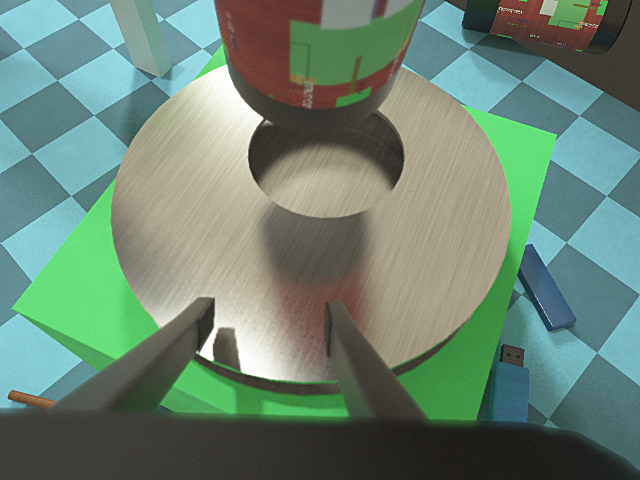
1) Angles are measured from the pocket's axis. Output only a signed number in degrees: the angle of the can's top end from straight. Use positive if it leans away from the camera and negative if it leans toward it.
-15.3
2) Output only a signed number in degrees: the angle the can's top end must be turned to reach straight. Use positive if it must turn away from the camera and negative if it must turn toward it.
15.3
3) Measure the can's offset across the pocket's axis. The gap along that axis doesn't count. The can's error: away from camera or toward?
Toward the camera.
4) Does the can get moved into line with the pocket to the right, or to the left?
right
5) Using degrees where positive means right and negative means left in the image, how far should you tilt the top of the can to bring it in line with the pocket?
-3.4°
